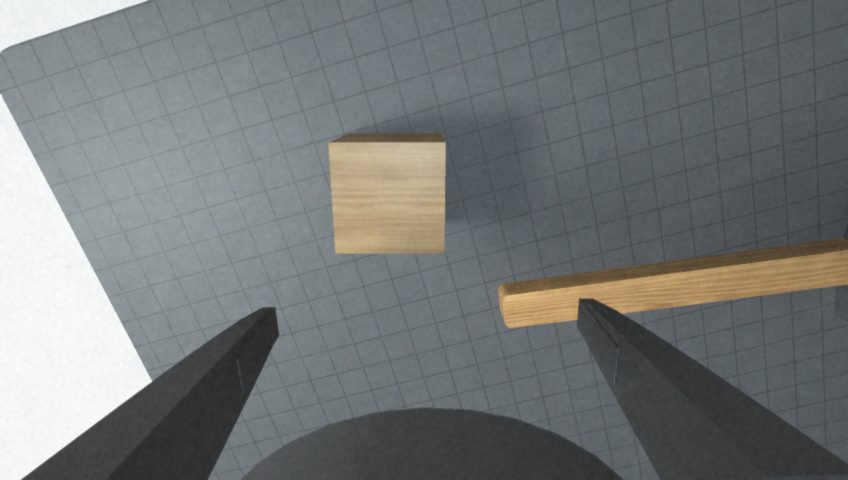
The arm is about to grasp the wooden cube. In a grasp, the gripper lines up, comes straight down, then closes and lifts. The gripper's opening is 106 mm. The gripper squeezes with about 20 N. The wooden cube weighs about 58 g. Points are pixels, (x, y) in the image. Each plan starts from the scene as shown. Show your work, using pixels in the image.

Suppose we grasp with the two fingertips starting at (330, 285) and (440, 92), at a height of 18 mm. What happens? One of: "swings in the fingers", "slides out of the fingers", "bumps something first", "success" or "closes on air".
Way in: clear.
The fingers overlap it by 28 mm from their tips.
Width at the pads: 57 mm
Once gripped, the pads press on it about 10° from head-on.
Weight: about 58 g
Center of mass: (392, 189), 4 mm horizontally from the middle of where it's gripped
The pads can hold that.
Answer: success

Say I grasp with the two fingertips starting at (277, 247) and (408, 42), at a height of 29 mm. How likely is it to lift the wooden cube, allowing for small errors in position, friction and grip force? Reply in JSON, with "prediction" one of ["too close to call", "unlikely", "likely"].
Way in: clear.
The fingers overlap it by 17 mm from their tips.
They meet a corner or a slope.
That's too steep for friction to hold.
Answer: {"prediction": "unlikely"}

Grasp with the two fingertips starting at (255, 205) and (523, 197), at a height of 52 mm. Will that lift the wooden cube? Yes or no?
Way in: clear.
Between the pads: nothing. They close 6 mm short of it.
Answer: No

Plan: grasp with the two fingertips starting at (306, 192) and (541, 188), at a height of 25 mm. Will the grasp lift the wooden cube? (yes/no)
Way in: clear.
The fingers overlap it by 21 mm from their tips.
Width at the pads: 45 mm
Once gripped, the pads press on it head-on.
Weight: about 58 g
Center of mass: (392, 189), 1 mm horizontally from the middle of where it's gripped
The pads can hold that.
Answer: yes

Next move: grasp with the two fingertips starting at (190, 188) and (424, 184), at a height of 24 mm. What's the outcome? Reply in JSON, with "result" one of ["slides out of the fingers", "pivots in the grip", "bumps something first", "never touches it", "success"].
Way in: a finger hits the wooden cube at (426, 207).
Answer: {"result": "bumps something first"}

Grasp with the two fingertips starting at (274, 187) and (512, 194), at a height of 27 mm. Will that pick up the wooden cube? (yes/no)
Way in: clear.
The fingers overlap it by 19 mm from their tips.
Width at the pads: 45 mm
Once gripped, the pads press on it head-on.
Weight: about 58 g
Center of mass: (392, 189), 0 mm horizontally from the middle of where it's gripped
The pads can hold that.
Answer: yes

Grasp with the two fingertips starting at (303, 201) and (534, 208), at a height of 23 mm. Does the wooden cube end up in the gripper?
Way in: clear.
The fingers overlap it by 23 mm from their tips.
Width at the pads: 46 mm
Once gripped, the pads press on it head-on.
Weight: about 58 g
Center of mass: (392, 189), 7 mm horizontally from the middle of where it's gripped
The pads can hold that.
Answer: Yes.

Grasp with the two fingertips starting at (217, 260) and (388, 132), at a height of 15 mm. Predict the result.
Way in: a finger hits the wooden cube at (391, 149).
Answer: A finger hits the wooden cube on the way in.
